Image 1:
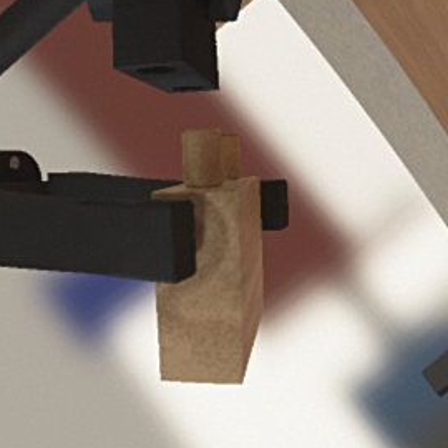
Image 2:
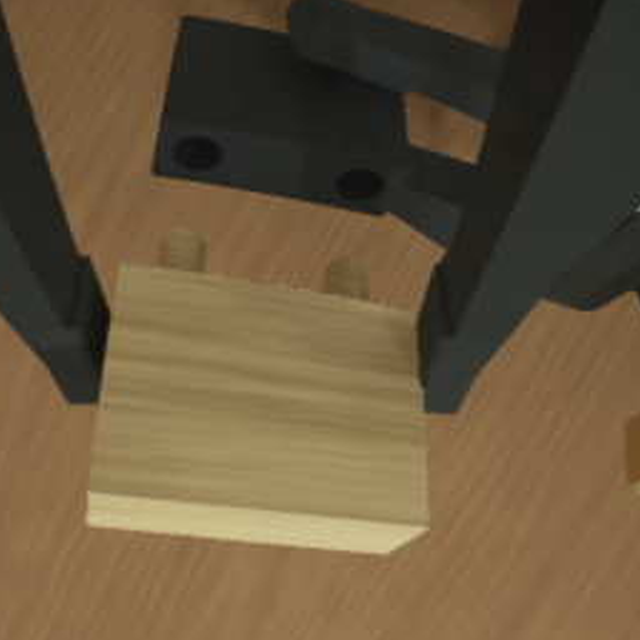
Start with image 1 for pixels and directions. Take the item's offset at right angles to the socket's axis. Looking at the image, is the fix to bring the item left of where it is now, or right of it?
The fix is to bring it left.
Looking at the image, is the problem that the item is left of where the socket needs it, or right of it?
It's right of it.
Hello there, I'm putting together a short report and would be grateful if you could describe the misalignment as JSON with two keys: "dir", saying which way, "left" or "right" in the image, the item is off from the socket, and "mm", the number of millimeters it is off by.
{"dir": "right", "mm": 9.6}
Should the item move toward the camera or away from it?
away
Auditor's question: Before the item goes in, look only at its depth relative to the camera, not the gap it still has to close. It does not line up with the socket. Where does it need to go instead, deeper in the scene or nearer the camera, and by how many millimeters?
Deeper in the scene, 2.4 mm
